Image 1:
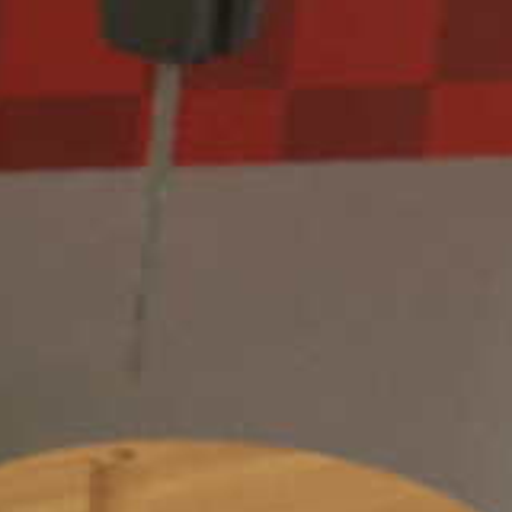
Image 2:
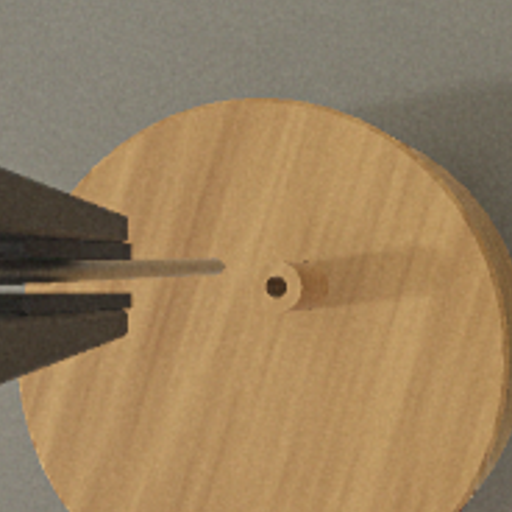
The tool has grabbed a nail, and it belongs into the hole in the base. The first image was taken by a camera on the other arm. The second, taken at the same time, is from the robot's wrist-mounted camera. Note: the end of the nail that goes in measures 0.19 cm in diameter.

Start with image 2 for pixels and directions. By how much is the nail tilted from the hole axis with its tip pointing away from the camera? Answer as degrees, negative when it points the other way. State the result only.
-1.0
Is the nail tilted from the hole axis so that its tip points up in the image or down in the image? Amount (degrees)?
up, 1.2°
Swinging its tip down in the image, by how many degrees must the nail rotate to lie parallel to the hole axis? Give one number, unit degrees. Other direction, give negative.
1.2
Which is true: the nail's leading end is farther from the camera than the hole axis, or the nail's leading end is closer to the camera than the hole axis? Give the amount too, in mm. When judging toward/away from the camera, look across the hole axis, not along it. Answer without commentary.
farther, 3 mm
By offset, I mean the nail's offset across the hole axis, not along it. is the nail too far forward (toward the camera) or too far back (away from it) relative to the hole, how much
too far back, 3 mm
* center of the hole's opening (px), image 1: (121, 454)
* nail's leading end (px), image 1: (135, 389)
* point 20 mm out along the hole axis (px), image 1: (134, 276)
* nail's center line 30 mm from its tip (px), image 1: (165, 105)
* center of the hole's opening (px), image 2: (276, 287)
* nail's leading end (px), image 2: (225, 266)
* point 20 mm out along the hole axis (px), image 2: (219, 288)
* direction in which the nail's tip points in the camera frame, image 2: [0.17, -0.01, 0.99]
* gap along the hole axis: 9 mm
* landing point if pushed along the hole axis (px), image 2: (250, 266)
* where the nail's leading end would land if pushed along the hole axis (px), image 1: (129, 469)
